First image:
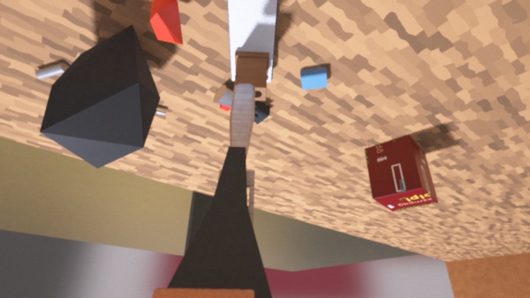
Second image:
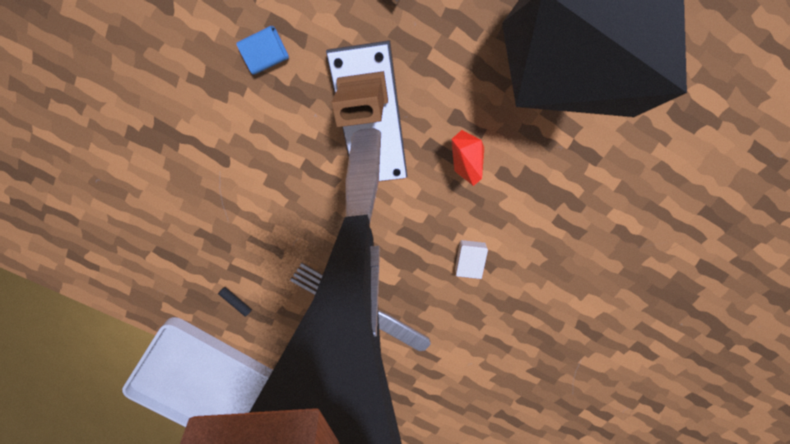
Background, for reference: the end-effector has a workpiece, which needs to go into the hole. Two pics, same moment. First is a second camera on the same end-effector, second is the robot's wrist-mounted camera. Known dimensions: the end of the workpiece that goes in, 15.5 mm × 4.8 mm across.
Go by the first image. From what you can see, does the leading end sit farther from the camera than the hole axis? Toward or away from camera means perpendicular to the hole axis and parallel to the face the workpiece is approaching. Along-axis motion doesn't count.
No
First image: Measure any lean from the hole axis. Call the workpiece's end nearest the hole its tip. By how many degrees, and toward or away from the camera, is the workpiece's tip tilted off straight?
9 degrees, away from the camera.
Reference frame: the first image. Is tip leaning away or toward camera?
away
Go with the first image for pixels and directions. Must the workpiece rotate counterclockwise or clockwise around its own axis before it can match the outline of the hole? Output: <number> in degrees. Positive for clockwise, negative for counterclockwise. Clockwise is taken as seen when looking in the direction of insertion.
0
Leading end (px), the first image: [244, 85]
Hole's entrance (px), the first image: [250, 94]
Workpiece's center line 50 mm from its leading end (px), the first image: [241, 127]
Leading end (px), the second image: [367, 130]
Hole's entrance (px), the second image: [356, 112]
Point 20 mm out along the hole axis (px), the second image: [352, 126]
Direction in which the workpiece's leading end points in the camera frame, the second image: [0.00, -0.68, 0.74]
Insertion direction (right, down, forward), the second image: [0.02, -0.56, 0.83]
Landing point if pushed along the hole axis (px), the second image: [367, 129]
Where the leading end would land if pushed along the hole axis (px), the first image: [245, 83]
